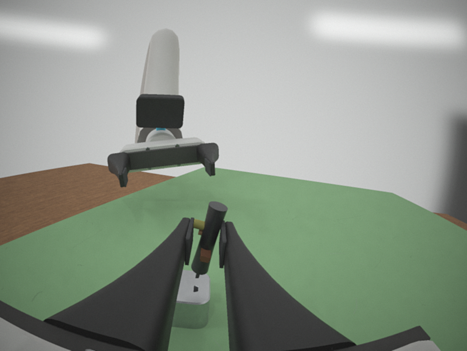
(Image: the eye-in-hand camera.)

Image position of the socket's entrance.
(195, 288)
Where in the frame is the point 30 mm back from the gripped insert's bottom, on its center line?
(214, 220)
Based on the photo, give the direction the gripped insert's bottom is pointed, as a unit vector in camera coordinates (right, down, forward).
[-0.29, 0.94, 0.16]
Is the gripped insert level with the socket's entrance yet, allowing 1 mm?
No
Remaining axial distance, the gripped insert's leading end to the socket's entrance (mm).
8.8 mm
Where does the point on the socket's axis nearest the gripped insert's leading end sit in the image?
(196, 274)
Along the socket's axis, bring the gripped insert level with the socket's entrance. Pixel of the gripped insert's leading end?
(196, 290)
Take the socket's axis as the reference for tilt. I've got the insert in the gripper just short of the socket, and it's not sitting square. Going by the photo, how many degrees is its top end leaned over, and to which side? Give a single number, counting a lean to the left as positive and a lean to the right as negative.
-11°
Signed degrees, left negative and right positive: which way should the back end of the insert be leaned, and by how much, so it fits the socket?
-11°
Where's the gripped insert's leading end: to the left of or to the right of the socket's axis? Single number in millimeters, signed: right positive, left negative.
0.3
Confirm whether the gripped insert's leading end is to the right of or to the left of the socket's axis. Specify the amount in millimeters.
Right, 0.3 mm
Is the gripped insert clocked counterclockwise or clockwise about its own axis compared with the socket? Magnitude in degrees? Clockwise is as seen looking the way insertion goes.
Unclear from this view: probably between 22° clockwise and 18° counterclockwise. A closer look or another angle would help.
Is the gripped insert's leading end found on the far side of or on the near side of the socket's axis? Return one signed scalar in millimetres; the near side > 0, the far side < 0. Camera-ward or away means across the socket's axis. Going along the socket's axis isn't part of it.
1.2
